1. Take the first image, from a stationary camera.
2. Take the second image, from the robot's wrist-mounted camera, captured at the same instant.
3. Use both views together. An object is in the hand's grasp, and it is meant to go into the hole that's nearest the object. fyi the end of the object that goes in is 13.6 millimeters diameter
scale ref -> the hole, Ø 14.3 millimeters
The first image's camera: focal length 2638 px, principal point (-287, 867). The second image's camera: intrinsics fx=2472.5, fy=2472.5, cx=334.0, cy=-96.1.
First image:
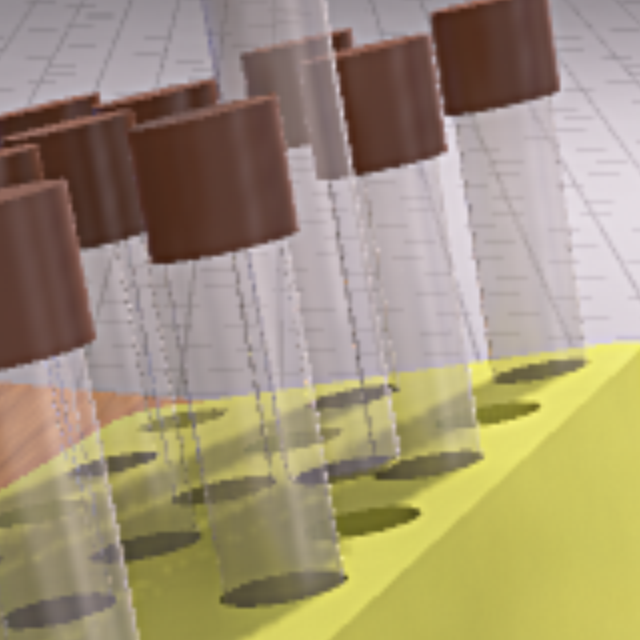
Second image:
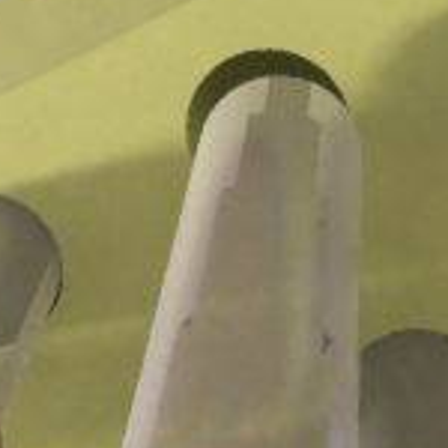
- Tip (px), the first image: (343, 470)
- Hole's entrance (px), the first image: (361, 522)
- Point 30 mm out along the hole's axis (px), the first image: (321, 278)
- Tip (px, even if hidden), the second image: (280, 151)
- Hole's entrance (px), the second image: (268, 128)
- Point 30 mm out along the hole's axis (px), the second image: (245, 240)
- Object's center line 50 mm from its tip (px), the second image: (250, 373)
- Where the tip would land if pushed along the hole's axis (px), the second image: (284, 128)
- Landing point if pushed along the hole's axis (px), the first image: (352, 526)
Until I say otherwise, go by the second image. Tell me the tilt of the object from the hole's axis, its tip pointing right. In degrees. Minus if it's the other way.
-1
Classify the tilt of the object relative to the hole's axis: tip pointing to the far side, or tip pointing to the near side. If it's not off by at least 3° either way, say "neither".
neither
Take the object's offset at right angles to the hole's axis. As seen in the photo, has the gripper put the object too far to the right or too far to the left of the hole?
It has put it too far to the right.
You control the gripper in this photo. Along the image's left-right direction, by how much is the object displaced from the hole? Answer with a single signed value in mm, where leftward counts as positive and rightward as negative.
-1.4 mm
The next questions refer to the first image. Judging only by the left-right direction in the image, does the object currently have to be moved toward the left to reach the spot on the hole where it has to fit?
No
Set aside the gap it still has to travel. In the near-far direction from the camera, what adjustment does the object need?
Move it farther from the camera.
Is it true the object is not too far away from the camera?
Yes
